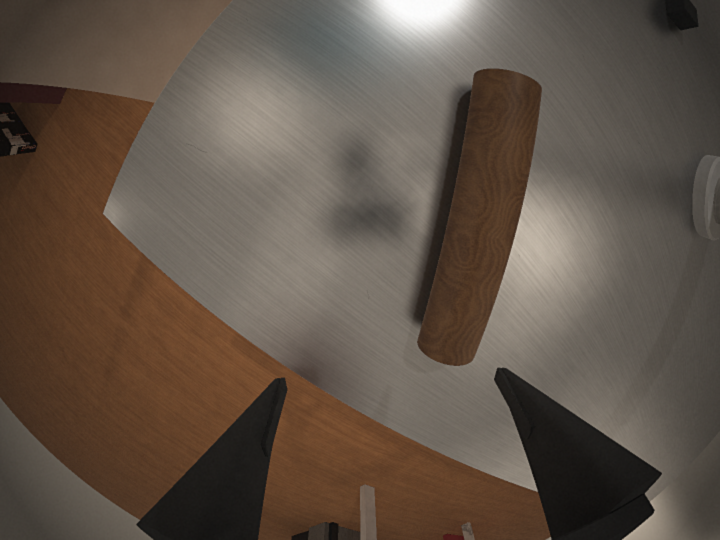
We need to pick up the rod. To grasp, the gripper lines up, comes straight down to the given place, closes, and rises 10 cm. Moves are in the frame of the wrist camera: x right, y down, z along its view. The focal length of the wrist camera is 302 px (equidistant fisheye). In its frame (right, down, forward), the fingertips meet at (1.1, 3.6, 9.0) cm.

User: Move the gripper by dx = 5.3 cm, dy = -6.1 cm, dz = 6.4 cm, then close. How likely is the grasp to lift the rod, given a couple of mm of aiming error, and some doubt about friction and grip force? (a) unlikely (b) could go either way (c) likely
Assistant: c
